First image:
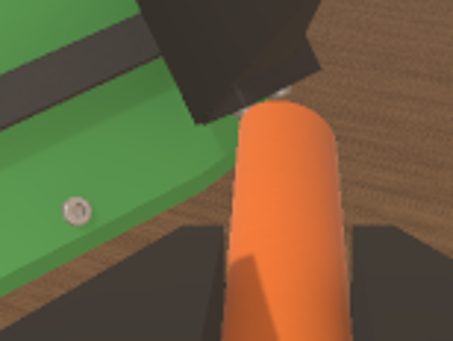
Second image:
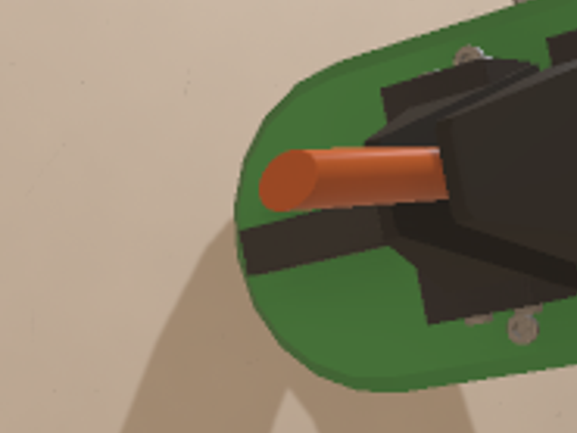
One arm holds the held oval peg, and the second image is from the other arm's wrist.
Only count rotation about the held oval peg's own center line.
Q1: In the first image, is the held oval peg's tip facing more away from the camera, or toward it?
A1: away
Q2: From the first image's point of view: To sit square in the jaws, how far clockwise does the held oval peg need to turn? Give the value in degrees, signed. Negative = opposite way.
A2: -22
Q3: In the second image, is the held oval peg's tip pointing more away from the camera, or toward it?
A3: toward
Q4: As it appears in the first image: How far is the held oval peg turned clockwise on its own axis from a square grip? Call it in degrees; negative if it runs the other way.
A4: 22
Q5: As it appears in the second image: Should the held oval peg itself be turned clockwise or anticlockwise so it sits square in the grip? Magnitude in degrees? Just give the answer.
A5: 22° clockwise
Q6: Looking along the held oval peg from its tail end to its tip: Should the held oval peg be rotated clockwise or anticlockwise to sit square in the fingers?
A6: anticlockwise
